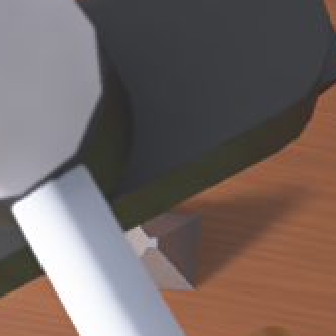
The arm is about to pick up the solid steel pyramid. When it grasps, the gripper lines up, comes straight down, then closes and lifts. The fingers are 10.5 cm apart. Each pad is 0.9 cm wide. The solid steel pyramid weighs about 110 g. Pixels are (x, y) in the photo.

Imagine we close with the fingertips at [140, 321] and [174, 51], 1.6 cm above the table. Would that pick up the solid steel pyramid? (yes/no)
yes
